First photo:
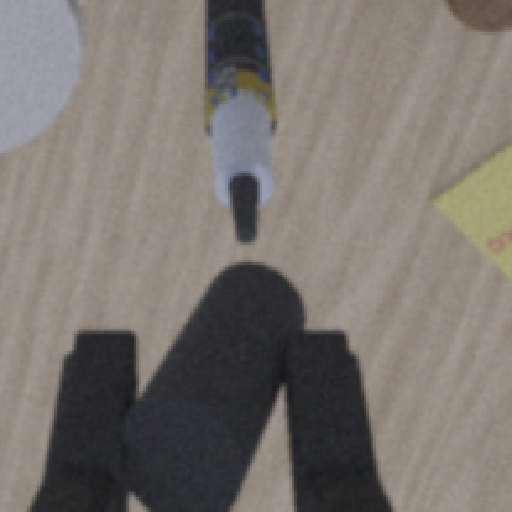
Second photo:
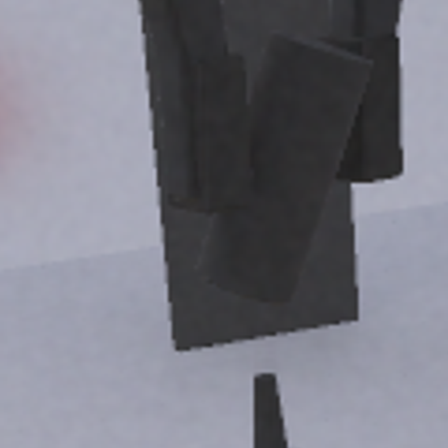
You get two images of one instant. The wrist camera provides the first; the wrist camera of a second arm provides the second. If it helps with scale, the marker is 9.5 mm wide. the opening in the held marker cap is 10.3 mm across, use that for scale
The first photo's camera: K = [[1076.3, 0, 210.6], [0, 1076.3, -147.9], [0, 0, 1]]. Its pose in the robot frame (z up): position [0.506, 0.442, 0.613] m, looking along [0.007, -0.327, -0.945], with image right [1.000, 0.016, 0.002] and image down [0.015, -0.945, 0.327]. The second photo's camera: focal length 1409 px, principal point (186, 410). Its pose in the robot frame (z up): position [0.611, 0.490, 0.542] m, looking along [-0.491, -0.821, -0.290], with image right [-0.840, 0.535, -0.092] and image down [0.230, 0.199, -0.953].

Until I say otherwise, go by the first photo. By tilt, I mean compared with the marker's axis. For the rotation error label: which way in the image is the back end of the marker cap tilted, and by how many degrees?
Left, 15.6°

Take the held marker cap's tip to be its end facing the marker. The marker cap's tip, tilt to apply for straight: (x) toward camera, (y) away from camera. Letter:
x

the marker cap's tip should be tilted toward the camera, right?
yes

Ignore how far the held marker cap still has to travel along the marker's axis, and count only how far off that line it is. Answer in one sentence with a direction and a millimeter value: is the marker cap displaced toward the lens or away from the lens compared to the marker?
It is displaced 1.8 mm away from the lens.

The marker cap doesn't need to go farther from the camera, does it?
No, it doesn't.
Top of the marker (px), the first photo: (246, 235)
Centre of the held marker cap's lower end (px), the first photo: (255, 311)
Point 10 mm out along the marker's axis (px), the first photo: (248, 288)
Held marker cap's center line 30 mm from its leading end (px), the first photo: (181, 456)
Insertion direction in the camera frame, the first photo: [0.00, -0.33, 0.95]
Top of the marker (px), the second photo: (264, 376)
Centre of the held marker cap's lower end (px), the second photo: (244, 284)
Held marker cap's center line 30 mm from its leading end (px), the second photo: (319, 52)
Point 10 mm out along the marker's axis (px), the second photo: (258, 300)
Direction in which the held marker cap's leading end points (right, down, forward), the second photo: [-0.29, 0.90, 0.33]
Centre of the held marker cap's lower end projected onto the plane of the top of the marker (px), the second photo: (251, 375)
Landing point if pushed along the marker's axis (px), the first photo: (251, 246)

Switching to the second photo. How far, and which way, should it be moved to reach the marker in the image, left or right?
1.7 mm right

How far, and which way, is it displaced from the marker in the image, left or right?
1.7 mm left

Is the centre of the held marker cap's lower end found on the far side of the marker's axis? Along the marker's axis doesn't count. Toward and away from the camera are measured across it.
Yes
